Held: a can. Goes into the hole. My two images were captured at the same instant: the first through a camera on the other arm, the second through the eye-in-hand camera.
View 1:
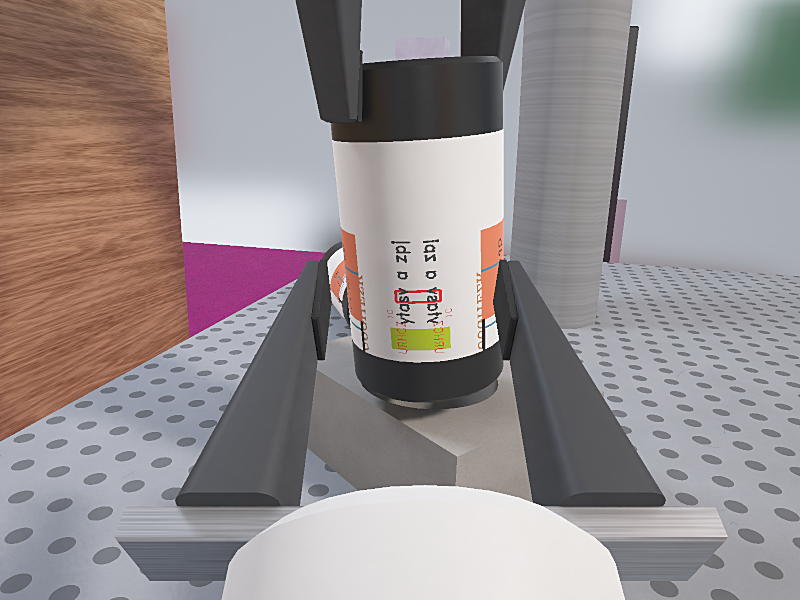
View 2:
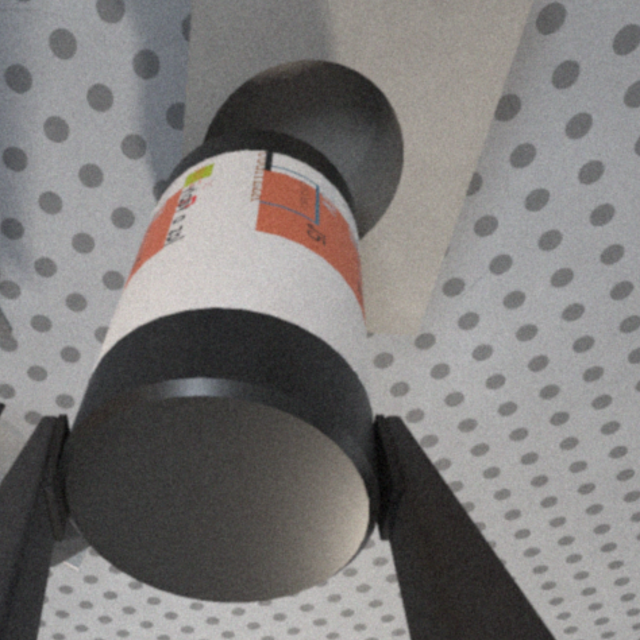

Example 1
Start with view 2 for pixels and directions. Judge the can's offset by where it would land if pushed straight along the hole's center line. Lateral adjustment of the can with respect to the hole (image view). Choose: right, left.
Right

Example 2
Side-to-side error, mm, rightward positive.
-16.6 mm

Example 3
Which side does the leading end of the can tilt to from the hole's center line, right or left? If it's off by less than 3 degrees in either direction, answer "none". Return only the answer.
Right

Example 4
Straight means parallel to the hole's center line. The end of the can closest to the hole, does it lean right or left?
It leans right.

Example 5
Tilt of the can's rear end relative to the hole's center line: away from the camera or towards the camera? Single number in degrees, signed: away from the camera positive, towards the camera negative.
-1.9

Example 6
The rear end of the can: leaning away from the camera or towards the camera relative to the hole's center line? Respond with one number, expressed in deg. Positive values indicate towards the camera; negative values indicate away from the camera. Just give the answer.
1.9

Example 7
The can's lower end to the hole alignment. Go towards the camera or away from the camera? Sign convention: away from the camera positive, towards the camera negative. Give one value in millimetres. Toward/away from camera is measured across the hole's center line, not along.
-9.3

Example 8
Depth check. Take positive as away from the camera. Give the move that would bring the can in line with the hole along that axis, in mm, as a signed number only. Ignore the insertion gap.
-9.3
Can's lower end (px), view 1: [428, 367]
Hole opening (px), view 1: [428, 377]
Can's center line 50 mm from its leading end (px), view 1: [423, 251]
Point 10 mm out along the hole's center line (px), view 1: [429, 357]
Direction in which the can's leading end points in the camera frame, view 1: [0.06, 0.94, 0.34]
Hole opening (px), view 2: [300, 171]
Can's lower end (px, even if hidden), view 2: [254, 230]
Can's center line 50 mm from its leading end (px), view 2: [242, 318]
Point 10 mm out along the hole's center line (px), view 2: [303, 185]
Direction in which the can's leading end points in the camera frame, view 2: [0.12, -0.69, 0.72]
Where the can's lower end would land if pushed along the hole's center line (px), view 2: [252, 211]
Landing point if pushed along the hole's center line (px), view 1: [427, 395]

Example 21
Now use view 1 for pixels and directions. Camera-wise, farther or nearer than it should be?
Nearer

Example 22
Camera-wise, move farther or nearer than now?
Farther

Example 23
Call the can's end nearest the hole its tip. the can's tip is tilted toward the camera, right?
no
